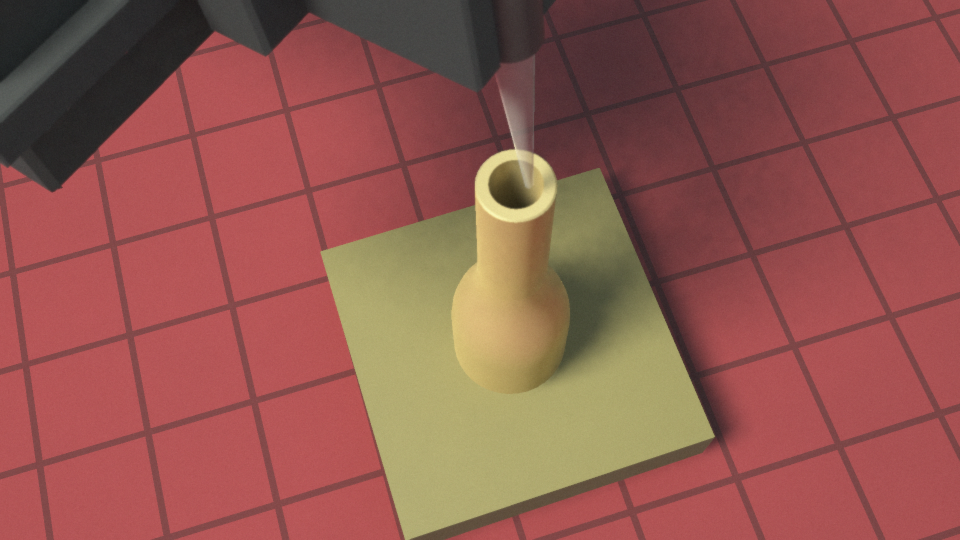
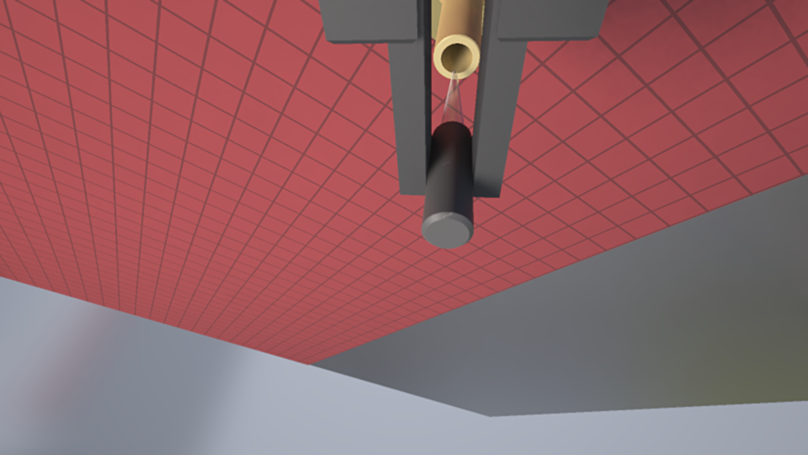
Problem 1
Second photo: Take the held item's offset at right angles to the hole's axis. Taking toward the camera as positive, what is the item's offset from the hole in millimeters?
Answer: -3.3 mm
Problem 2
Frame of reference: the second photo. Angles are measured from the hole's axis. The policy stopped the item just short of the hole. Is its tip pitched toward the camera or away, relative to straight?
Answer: Its tip is pitched away from the camera.
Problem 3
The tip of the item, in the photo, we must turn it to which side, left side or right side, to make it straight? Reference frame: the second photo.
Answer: right
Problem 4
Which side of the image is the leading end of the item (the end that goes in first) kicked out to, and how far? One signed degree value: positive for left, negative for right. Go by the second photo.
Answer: 2°
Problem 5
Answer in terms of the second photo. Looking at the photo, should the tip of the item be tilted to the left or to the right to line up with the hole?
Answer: To the right.
